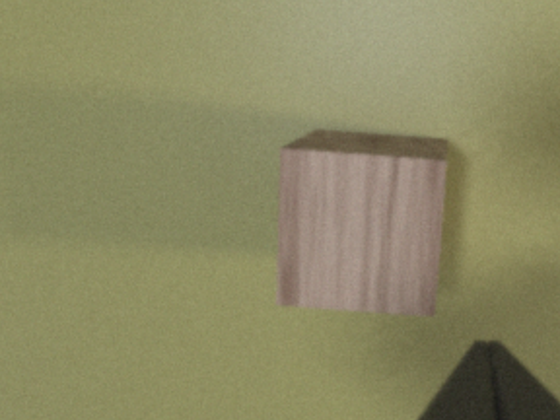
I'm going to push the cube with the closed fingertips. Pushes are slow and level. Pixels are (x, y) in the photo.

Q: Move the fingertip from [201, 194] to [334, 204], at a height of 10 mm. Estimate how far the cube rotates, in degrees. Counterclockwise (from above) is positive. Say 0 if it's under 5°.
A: 0

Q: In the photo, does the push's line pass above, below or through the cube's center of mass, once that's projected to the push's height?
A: Through it

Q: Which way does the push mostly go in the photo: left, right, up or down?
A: right
